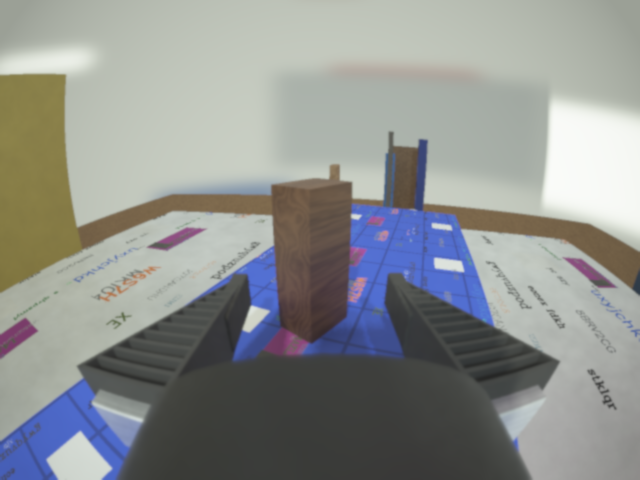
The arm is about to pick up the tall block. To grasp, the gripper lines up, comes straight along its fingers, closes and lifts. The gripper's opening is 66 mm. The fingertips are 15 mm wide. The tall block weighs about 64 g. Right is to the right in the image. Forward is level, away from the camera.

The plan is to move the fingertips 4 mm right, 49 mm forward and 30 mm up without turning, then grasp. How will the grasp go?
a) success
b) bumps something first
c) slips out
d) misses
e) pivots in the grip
a
